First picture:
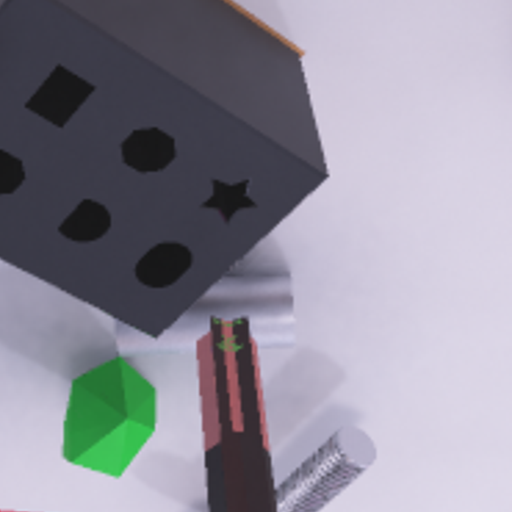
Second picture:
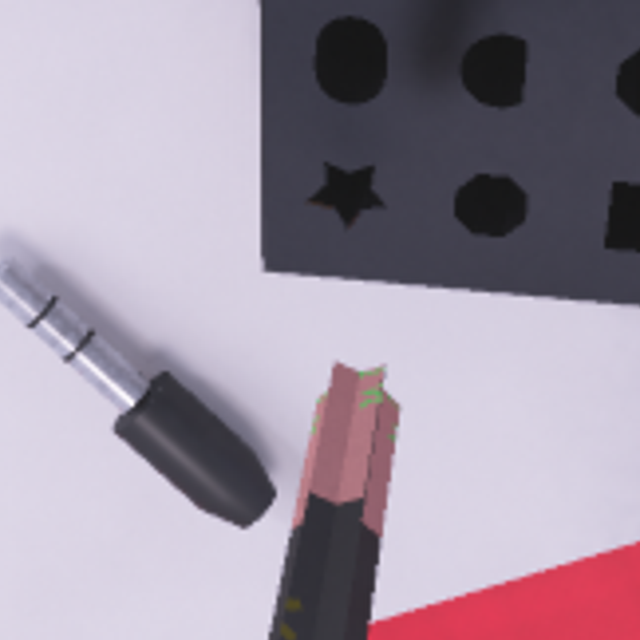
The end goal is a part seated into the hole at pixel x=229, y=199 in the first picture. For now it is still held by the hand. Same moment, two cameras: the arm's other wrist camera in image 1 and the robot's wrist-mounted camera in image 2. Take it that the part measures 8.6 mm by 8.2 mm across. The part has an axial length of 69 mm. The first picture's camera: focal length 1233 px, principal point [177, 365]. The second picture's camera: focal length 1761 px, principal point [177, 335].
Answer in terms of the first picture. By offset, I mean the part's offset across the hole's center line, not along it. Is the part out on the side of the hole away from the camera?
No

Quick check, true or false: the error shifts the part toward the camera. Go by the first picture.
True

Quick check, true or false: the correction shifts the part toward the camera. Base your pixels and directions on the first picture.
False

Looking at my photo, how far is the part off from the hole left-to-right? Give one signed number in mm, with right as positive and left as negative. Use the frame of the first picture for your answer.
-3.3 mm
